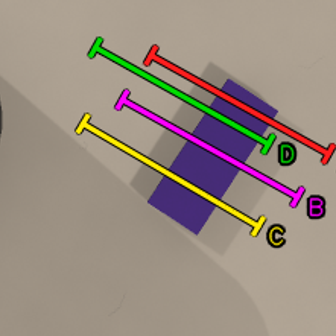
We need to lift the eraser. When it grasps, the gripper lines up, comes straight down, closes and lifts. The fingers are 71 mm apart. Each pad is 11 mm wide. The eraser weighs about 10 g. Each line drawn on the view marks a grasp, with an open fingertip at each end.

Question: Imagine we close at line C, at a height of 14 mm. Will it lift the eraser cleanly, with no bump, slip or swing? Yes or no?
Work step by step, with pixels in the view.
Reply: Open fingertips: (83, 123) and (258, 226)
Way in: clear.
Between the pads: nothing. They close 3 mm short of it.
Answer: No
